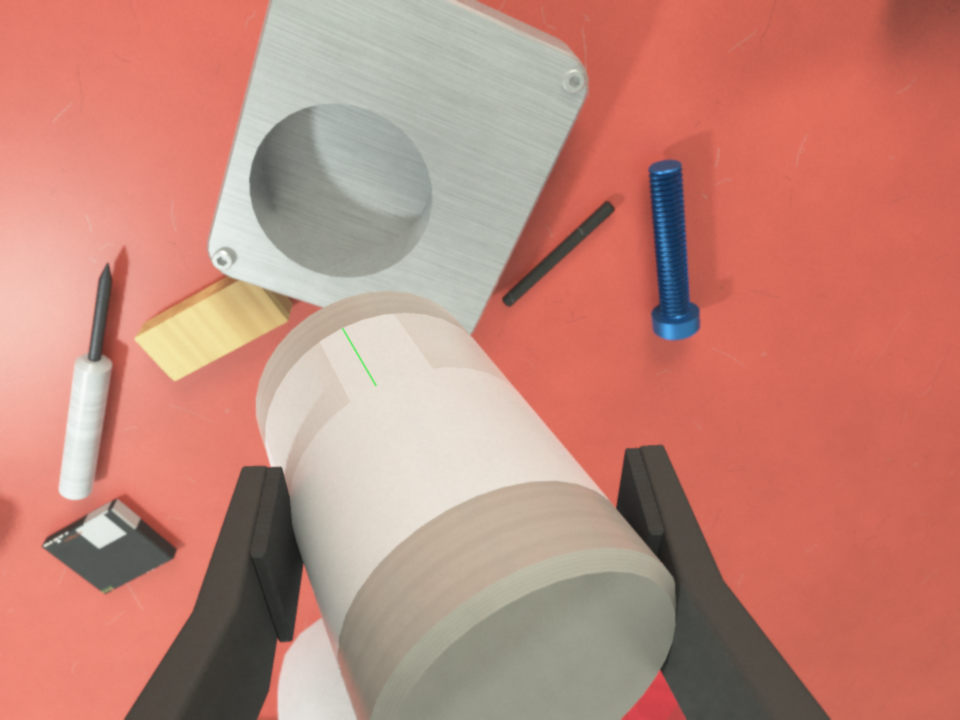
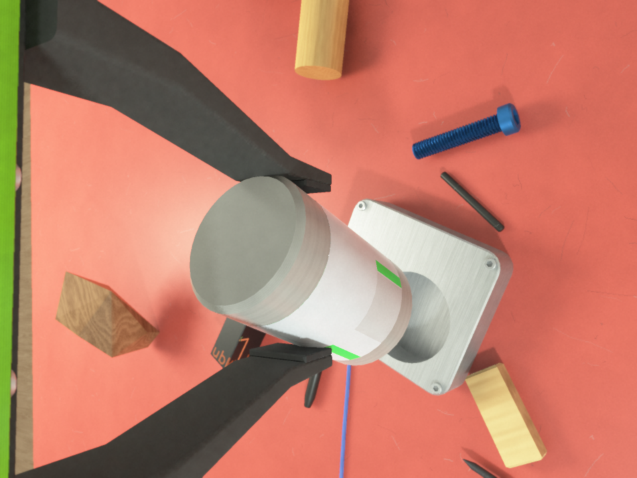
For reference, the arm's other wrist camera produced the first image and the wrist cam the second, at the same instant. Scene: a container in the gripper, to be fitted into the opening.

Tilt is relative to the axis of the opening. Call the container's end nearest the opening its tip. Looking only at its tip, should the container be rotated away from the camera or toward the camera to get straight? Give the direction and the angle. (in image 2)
Toward the camera, 6°

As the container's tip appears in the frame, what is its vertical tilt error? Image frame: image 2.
Tip tilted down

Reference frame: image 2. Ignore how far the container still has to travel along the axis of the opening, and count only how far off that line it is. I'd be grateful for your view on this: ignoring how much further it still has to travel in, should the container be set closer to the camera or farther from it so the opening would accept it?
farther

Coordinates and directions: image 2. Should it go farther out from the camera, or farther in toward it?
Farther out from the camera, 18 mm.

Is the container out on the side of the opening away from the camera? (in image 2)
No

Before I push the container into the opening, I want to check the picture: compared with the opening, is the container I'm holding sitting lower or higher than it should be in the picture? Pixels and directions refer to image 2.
higher

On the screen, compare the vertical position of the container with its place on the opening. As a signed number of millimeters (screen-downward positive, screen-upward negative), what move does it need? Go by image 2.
+7 mm
